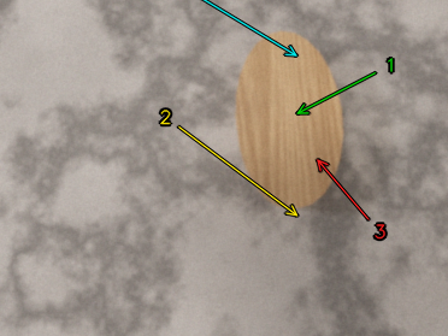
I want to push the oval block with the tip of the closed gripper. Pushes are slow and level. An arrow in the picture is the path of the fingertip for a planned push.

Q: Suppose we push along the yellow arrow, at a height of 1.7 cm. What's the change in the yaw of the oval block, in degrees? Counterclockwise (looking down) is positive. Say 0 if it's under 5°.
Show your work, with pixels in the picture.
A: The push goes from (178, 126) to (296, 215).
In the picture, it goes mostly right.
The center of mass is at (286, 120).
The push's line passes below the center of mass.
Pushing right, below the center of mass, turns it counterclockwise.
Answer: 25
